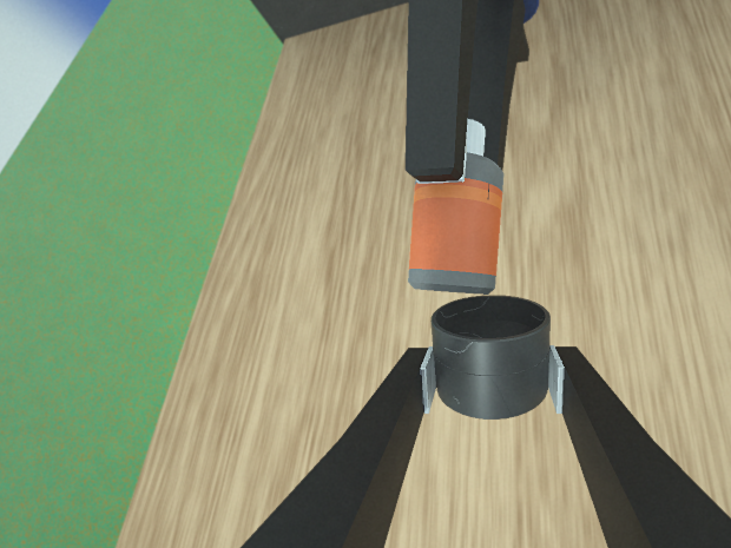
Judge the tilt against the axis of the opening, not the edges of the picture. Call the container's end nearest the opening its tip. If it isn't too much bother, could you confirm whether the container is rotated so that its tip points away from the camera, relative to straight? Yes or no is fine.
No
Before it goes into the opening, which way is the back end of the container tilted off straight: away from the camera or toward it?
The back end is tilted 18° away from the camera.
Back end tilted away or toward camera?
away
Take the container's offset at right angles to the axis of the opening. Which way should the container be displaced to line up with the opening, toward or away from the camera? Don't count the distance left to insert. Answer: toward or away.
toward
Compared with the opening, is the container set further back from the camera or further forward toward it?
Further back
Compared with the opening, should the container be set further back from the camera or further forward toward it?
Further forward
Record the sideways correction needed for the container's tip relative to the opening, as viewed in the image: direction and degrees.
Right, 7°
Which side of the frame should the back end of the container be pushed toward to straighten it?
Left
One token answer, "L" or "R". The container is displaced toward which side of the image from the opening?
L
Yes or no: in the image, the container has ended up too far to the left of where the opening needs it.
Yes
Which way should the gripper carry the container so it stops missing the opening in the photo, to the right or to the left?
It should carry it to the right.
